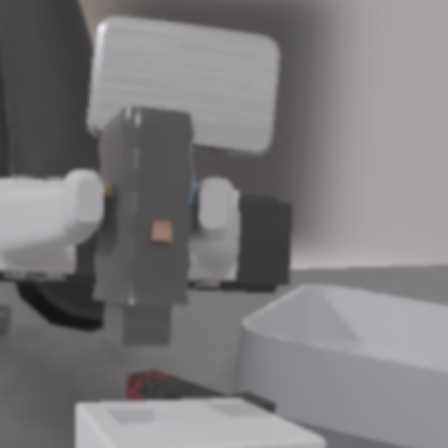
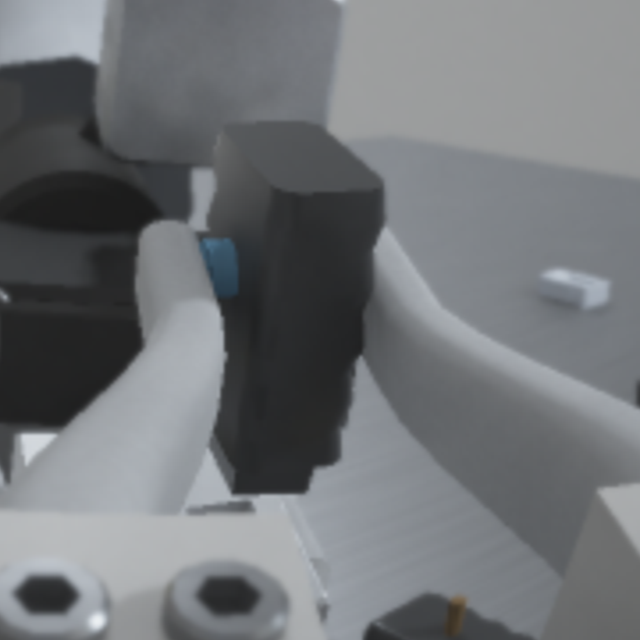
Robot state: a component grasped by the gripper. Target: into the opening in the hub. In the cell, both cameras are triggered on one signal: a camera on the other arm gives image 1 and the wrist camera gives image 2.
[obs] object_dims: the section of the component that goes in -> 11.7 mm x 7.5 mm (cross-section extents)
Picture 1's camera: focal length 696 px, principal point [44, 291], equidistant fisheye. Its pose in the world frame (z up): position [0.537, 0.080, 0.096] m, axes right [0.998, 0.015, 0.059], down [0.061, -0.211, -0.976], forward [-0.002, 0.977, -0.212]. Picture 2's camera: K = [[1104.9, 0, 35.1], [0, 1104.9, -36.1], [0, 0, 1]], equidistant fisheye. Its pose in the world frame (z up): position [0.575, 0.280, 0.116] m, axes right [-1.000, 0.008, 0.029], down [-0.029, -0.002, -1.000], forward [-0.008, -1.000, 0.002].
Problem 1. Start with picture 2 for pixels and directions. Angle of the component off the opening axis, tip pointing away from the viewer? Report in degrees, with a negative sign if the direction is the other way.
1
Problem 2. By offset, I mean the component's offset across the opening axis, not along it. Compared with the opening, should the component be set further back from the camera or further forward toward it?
Further back
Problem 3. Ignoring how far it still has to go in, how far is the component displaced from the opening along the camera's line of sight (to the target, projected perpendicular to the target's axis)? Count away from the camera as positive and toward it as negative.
-1.6 mm
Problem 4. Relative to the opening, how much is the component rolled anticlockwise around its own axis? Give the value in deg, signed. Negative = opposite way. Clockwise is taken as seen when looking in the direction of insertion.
3
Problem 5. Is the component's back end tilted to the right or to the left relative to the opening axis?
left
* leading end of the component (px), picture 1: [136, 342]
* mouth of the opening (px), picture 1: [137, 415]
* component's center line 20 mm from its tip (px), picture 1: [142, 209]
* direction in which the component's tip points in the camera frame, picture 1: [-0.04, 1.00, 0.02]
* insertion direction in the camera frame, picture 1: [0.00, 1.00, 0.02]
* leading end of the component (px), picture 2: [252, 464]
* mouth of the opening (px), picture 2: [230, 534]
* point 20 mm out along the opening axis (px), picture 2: [264, 378]
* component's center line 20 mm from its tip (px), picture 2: [280, 290]
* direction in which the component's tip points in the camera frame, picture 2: [-0.05, 0.98, 0.19]
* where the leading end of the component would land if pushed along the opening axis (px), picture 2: [234, 544]
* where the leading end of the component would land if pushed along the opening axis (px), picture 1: [135, 413]
